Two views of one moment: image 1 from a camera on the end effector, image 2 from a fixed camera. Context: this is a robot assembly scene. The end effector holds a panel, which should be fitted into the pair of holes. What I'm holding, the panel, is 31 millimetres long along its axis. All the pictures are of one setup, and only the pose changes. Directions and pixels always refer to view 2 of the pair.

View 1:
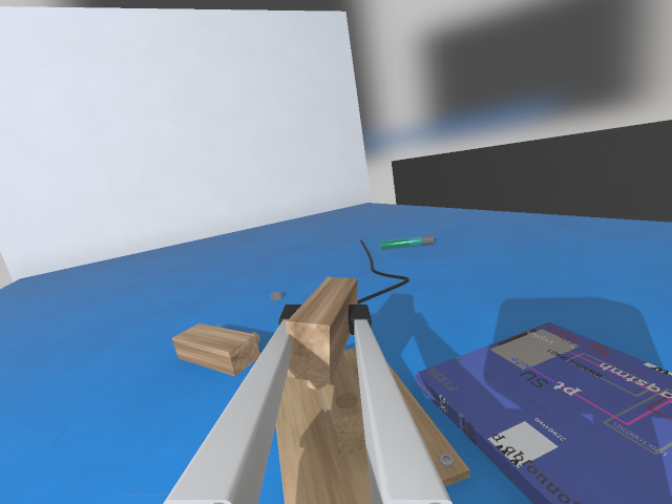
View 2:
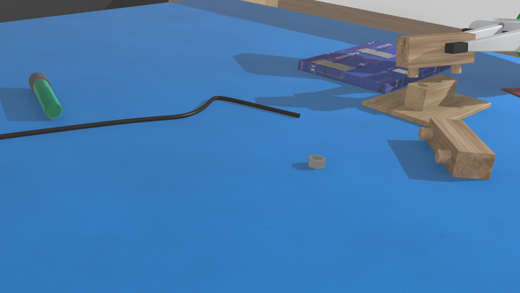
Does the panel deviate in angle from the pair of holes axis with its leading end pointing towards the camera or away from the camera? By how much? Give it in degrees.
4 deg towards

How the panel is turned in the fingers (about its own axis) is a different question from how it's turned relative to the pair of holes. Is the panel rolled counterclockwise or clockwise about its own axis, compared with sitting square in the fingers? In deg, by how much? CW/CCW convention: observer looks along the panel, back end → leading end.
13 deg clockwise

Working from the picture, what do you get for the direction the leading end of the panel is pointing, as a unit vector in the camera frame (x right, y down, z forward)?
[0.02, 0.96, 0.26]

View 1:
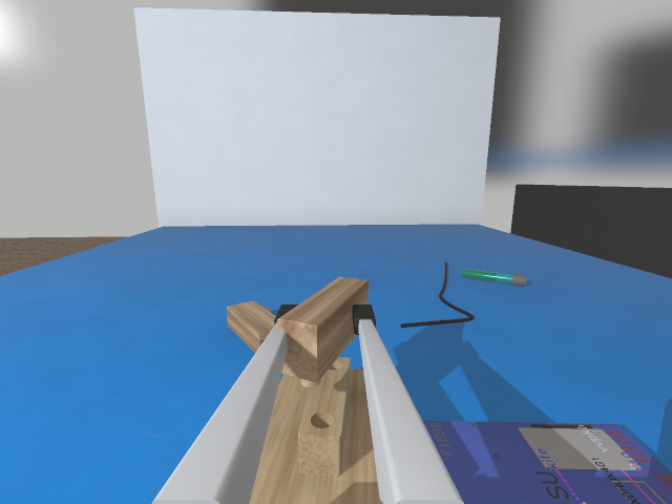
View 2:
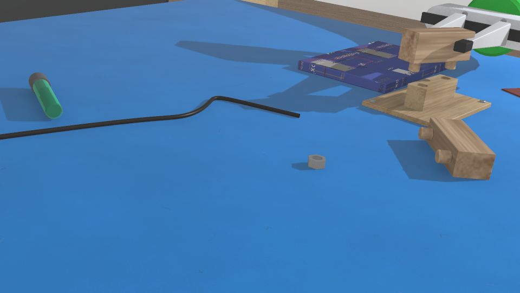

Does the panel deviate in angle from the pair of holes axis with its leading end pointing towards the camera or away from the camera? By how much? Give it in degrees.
0 deg

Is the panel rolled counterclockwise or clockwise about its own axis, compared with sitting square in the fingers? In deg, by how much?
23 deg clockwise

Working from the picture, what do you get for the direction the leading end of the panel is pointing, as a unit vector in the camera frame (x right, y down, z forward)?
[-0.10, 0.92, 0.37]

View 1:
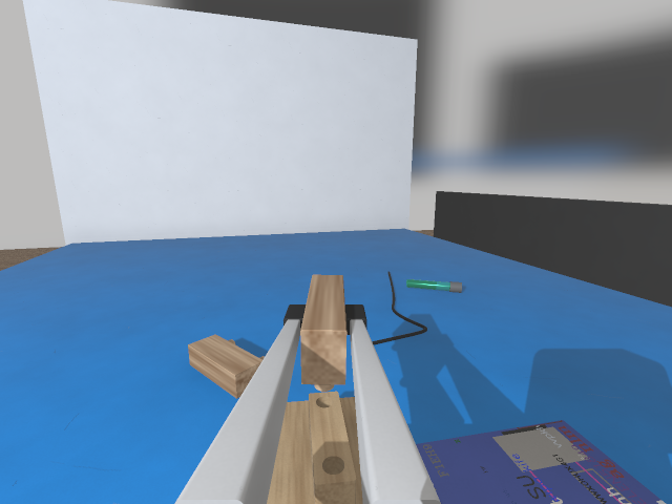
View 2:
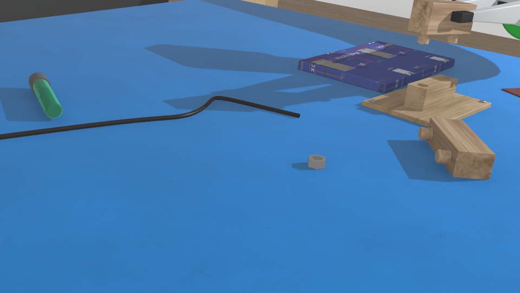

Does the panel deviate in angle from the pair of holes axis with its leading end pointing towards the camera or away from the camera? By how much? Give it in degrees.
3 deg towards

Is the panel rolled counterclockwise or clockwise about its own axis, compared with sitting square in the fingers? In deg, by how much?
0 deg

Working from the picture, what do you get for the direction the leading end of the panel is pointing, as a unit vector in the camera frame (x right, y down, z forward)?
[-0.13, 0.94, 0.32]

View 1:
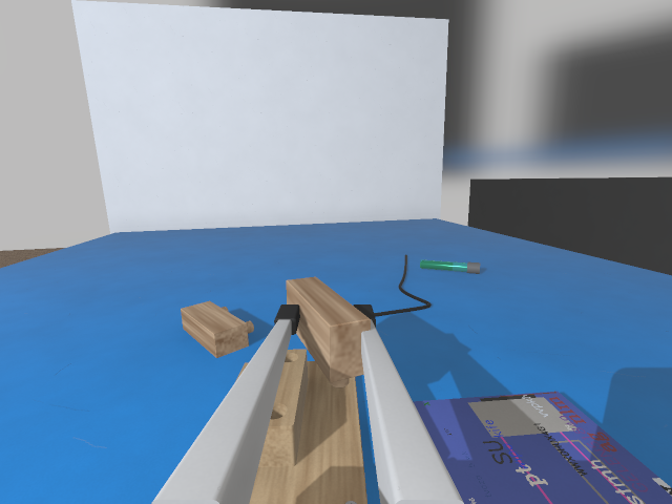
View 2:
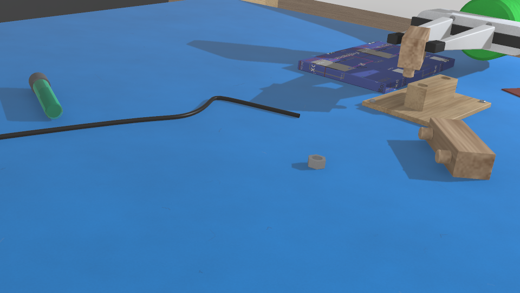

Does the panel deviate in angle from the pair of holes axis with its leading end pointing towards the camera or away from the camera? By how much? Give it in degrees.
1 deg towards

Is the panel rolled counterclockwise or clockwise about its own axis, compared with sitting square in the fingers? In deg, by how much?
23 deg counterclockwise

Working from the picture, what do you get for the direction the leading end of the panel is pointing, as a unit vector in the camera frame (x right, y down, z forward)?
[-0.09, 0.93, 0.35]
